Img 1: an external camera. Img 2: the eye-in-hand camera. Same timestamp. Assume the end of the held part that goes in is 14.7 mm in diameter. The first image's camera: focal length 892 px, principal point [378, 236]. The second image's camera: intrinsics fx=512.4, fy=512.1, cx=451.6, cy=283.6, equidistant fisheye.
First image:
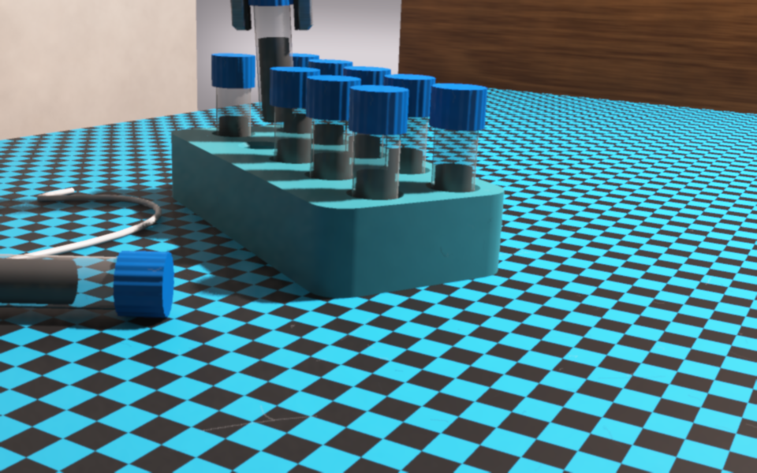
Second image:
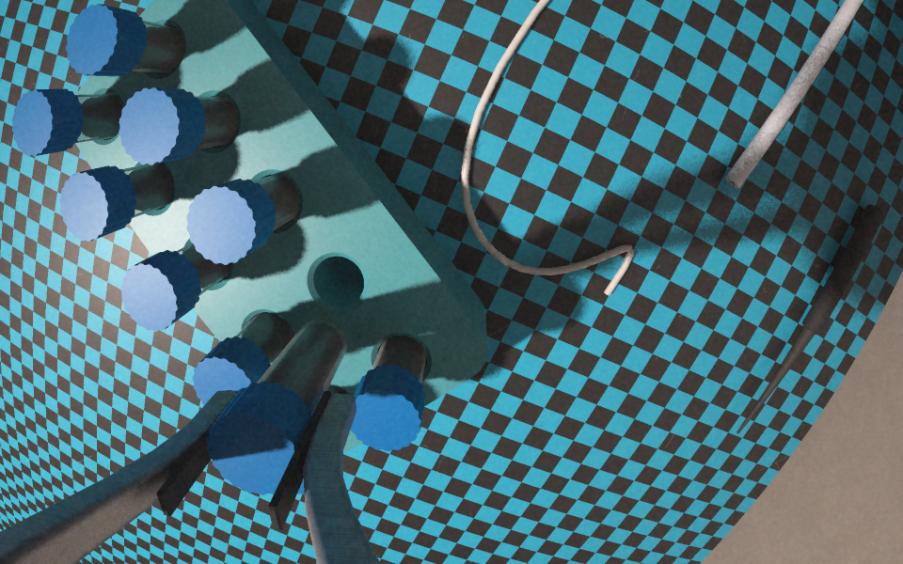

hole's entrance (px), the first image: [261, 145]
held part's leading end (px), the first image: [277, 119]
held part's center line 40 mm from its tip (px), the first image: [272, 21]
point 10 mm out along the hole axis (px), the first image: [261, 120]
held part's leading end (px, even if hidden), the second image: [322, 341]
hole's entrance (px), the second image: [337, 283]
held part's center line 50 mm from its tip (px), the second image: [267, 429]
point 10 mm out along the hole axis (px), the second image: [328, 294]
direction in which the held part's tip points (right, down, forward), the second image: [-0.01, -0.25, 0.97]
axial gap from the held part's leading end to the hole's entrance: 9 mm
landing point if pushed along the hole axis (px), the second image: [330, 330]
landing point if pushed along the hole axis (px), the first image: [277, 139]
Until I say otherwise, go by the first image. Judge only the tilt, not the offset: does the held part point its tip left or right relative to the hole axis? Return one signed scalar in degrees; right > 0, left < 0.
4
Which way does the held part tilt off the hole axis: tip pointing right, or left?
right
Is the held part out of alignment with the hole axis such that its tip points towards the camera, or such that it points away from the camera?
away
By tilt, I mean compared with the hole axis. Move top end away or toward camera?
away
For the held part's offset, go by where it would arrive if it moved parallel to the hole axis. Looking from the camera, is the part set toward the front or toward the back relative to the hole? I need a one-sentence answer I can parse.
It is set toward the back.
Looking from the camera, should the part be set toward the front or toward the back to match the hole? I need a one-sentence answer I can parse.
It should be set toward the front.
